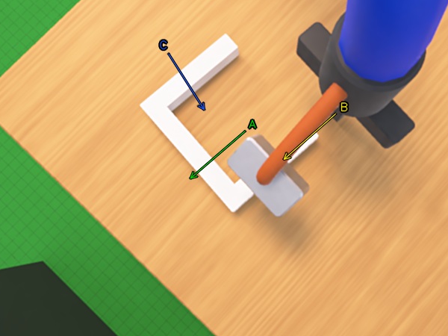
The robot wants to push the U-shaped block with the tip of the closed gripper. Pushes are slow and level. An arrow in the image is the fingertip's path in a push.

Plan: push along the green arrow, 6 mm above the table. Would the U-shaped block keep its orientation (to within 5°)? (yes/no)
no
